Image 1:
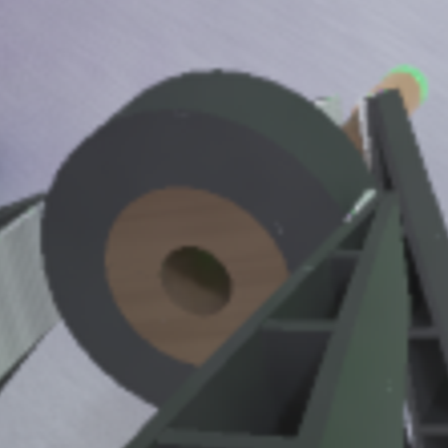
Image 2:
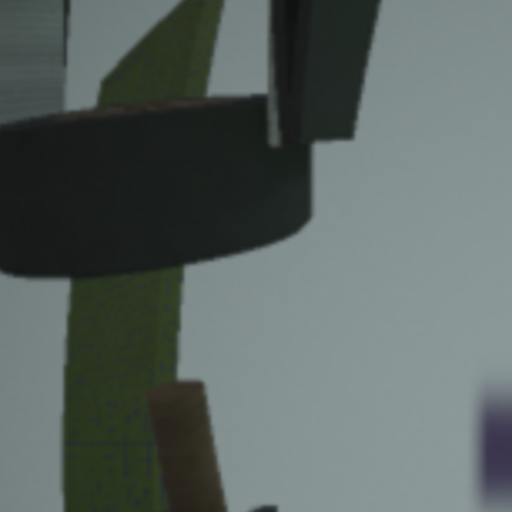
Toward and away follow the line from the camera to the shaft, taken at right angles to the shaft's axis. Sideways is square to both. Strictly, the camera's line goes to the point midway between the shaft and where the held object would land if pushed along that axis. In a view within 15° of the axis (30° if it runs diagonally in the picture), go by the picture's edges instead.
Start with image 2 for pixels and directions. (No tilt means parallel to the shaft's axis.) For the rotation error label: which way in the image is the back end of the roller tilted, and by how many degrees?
Right, 2°

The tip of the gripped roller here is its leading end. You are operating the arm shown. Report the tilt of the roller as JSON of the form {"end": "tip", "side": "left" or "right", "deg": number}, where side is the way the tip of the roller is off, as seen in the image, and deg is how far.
{"end": "tip", "side": "left", "deg": 2}

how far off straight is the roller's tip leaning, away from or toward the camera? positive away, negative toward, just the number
+6°

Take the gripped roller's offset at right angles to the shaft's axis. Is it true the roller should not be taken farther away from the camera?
Yes

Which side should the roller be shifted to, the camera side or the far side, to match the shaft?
The camera side, 5.8 mm.
